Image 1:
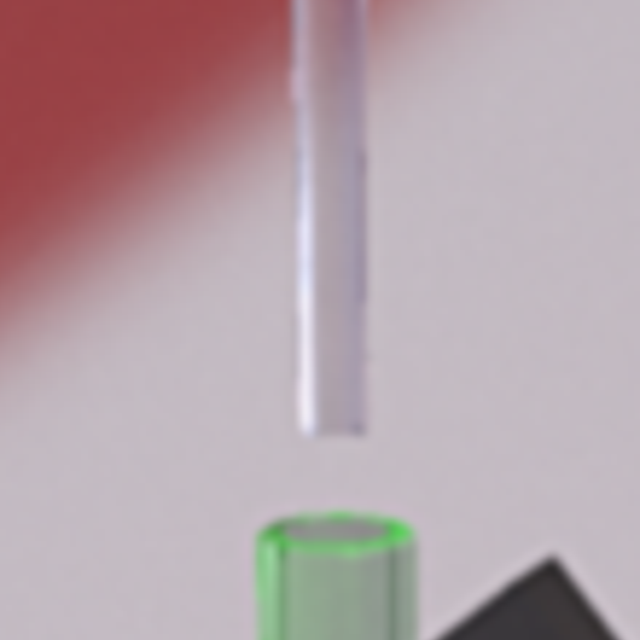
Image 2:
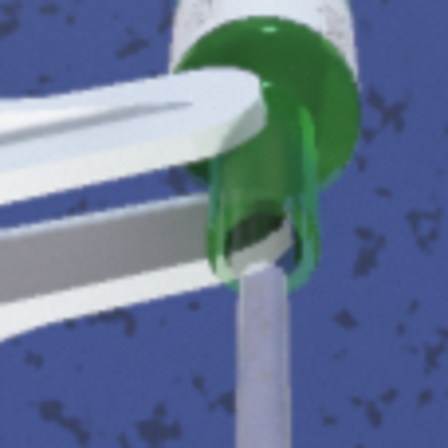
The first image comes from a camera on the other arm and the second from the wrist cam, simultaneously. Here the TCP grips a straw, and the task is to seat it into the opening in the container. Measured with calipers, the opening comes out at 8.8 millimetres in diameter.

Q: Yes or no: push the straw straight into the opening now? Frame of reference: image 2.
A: Yes. It's lined up and straight, so guide it straight in.
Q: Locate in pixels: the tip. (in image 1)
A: (335, 430)
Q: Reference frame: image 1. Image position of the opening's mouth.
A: (336, 530)
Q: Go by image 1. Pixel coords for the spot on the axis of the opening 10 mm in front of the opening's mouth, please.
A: (334, 403)
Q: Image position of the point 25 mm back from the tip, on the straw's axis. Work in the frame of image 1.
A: (330, 88)
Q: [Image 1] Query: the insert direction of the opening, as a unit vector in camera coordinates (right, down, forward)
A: [0.02, 0.95, 0.32]
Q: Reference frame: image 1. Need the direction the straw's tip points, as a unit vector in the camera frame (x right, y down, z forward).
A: [0.02, 0.95, 0.32]
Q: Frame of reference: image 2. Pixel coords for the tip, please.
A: (263, 283)
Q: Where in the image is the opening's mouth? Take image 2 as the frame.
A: (263, 250)
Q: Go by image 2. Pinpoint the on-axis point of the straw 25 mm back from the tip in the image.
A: (263, 406)
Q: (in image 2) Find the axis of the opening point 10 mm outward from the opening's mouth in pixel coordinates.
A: (263, 293)
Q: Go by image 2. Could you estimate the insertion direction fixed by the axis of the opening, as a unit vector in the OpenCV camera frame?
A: [-0.01, -0.58, 0.81]
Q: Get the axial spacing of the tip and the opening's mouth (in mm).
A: 8 mm
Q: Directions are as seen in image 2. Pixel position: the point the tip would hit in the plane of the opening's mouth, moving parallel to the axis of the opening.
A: (263, 250)
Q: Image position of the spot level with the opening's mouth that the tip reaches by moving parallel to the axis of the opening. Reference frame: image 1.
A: (336, 530)
